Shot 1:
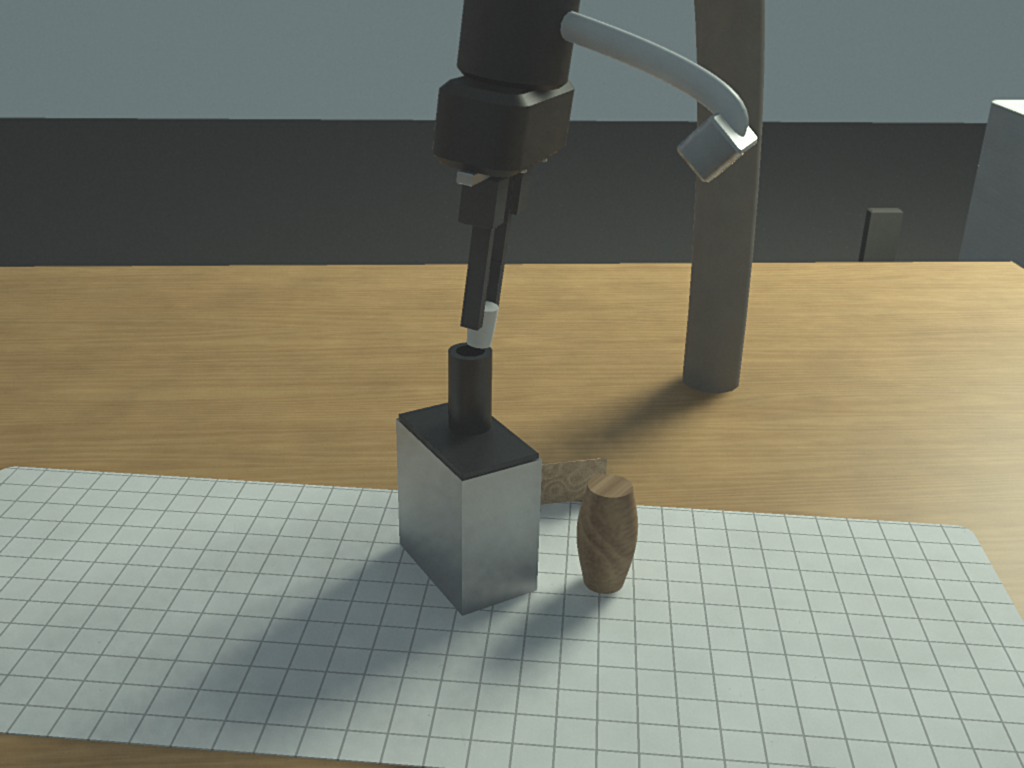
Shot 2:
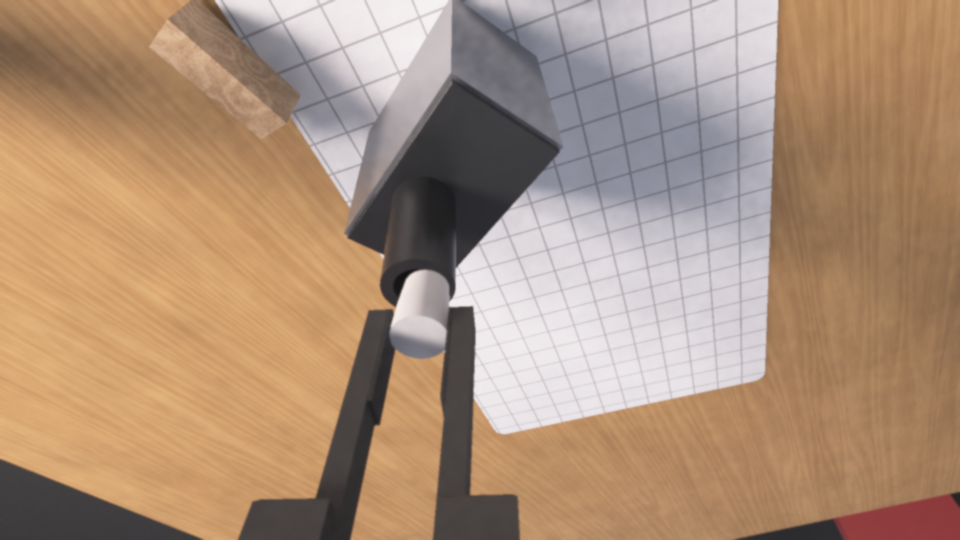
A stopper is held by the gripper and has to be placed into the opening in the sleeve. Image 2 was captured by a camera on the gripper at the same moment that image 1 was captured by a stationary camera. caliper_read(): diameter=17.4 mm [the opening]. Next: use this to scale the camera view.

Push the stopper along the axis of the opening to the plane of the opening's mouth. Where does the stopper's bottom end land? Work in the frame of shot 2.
(427, 271)
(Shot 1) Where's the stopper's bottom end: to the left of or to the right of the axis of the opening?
right
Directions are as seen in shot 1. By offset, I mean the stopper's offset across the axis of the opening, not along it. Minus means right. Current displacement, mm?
-5.1 mm
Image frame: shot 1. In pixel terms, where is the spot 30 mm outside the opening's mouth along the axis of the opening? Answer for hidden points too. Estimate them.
(470, 303)
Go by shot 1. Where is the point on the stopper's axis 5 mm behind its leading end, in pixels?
(479, 335)
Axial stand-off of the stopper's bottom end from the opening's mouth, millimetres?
7.8 mm
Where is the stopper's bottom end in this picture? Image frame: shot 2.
(427, 287)
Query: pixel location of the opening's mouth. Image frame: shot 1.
(470, 350)
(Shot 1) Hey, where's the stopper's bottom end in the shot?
(478, 343)
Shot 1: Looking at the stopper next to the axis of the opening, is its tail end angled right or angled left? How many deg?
right, 7°
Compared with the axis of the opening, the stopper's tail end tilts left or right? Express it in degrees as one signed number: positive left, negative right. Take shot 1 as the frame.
-7
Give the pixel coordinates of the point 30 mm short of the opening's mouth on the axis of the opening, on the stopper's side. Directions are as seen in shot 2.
(412, 356)
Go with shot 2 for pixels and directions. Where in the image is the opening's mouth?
(418, 287)
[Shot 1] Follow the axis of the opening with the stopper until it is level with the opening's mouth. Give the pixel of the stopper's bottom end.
(478, 355)
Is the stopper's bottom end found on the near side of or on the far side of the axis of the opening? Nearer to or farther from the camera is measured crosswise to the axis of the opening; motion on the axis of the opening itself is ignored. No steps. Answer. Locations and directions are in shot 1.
near side
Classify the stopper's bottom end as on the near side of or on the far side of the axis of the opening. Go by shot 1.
near side
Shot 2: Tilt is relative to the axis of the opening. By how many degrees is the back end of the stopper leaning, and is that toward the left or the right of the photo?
4°, toward the left.
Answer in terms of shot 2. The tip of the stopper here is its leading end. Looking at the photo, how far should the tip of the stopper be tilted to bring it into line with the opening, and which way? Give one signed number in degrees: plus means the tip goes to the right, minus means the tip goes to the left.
-4°
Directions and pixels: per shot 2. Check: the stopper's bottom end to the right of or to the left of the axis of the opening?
right
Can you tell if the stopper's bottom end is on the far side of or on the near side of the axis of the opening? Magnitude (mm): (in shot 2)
near side, 8.0 mm
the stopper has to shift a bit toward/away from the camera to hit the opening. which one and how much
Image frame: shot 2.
away, 8.0 mm
